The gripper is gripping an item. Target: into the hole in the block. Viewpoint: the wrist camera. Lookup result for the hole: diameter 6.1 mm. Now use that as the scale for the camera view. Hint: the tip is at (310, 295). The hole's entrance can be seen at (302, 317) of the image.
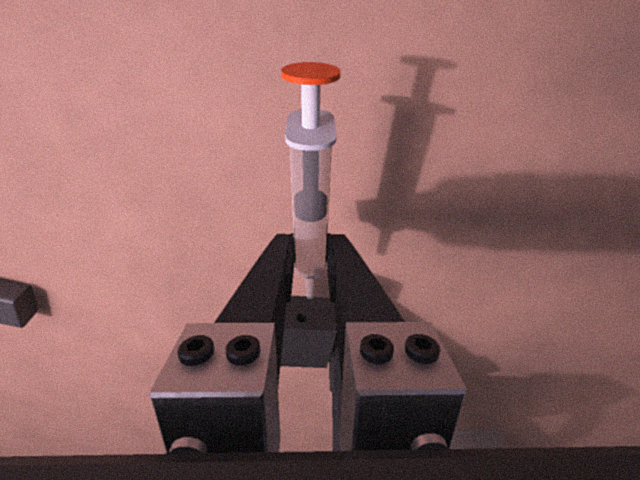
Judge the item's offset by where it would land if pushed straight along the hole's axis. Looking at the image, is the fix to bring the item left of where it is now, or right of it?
The fix is to bring it left.
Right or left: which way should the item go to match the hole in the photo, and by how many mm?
Left, 2.3 mm
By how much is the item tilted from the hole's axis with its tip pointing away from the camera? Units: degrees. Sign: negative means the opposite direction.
3
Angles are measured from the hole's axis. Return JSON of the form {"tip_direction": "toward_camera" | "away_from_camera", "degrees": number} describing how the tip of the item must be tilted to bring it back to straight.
{"tip_direction": "toward_camera", "degrees": 3}
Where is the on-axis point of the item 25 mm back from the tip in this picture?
(310, 257)
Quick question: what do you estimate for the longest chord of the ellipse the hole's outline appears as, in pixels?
12
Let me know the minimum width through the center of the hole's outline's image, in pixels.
10
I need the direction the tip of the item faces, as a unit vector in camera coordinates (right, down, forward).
[-0.02, 0.74, 0.67]
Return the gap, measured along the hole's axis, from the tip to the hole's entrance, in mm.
20.0
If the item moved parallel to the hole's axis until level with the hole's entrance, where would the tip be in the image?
(306, 320)
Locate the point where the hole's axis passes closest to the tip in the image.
(306, 292)
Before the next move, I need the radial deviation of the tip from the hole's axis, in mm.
2.8
